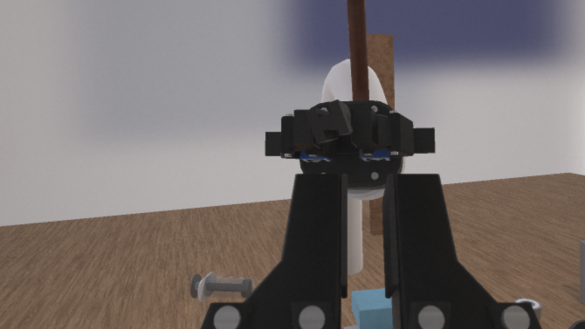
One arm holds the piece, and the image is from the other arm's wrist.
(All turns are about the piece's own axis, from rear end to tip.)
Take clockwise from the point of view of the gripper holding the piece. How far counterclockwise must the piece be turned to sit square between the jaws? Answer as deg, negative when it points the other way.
18

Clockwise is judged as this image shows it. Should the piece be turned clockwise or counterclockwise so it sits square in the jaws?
Clockwise

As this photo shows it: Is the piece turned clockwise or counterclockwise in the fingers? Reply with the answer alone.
Counterclockwise

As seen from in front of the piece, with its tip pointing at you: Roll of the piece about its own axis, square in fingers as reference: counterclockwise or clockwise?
Counterclockwise
